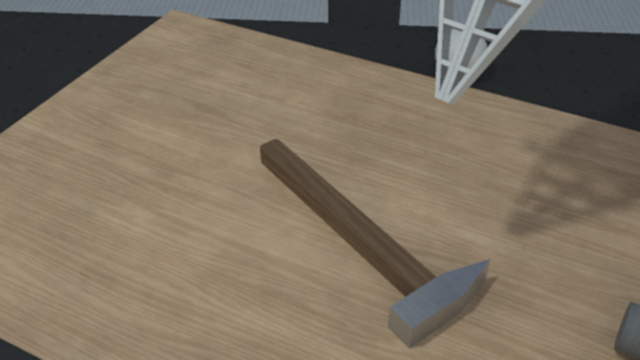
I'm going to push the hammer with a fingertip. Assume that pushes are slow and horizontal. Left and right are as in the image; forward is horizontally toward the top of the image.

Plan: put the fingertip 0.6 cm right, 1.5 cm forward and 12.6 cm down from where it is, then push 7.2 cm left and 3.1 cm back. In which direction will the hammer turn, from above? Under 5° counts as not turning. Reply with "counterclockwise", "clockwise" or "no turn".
counterclockwise
